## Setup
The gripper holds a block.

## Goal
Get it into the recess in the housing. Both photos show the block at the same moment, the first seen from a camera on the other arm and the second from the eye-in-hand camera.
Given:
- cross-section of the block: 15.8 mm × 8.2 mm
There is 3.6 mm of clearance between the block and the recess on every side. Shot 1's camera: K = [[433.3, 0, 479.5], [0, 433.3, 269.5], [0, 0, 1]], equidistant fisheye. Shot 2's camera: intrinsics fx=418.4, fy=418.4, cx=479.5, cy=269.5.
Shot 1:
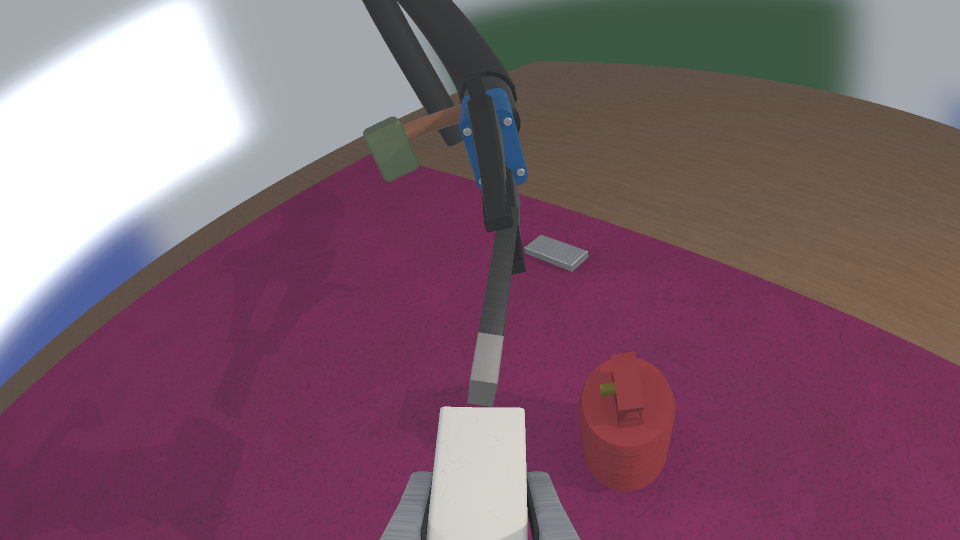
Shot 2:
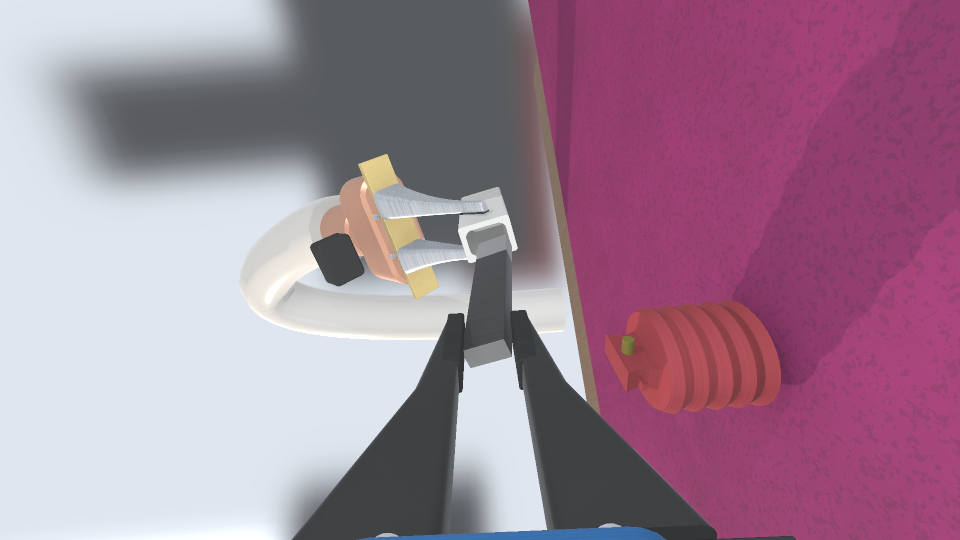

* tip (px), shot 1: (481, 393)
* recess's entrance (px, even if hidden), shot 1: (483, 435)
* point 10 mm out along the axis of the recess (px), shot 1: (484, 406)
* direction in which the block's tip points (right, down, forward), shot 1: [-0.14, 0.71, -0.69]
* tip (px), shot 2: (495, 245)
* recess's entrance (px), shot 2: (488, 239)
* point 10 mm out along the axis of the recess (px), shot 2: (488, 245)
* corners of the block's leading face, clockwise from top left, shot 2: (478, 243), (506, 233), (512, 247), (484, 257)
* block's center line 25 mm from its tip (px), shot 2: (493, 269)
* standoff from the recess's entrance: 17 mm
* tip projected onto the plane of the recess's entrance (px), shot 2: (493, 235)
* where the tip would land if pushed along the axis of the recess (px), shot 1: (479, 441)
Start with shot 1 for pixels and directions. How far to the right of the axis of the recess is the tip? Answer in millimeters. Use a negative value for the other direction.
-1
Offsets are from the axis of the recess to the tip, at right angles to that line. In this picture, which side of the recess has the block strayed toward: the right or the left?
It has strayed toward the left.
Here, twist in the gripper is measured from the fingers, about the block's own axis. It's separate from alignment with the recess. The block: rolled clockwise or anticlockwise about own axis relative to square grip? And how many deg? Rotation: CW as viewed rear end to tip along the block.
anticlockwise, 20°
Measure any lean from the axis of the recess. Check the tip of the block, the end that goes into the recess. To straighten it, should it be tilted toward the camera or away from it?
Toward the camera
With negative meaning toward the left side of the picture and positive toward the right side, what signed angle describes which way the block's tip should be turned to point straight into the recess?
+6°
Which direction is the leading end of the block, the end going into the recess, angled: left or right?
left
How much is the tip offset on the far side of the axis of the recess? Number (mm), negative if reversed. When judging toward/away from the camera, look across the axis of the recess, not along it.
4
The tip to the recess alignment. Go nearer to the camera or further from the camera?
nearer
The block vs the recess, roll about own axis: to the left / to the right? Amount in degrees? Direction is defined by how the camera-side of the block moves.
right, 6°
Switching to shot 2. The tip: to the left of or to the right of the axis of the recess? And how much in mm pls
right, 3 mm
